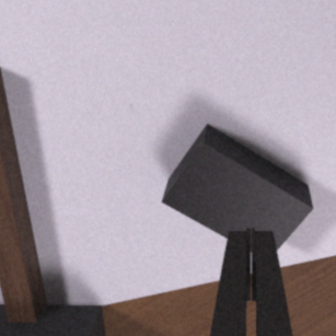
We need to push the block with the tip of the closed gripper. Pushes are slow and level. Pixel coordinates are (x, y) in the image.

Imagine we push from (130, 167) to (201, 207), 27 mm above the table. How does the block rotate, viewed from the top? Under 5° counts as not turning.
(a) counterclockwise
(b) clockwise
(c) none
a

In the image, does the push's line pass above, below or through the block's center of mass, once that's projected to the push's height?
Below it

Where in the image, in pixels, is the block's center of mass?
(237, 193)

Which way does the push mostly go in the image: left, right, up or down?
right
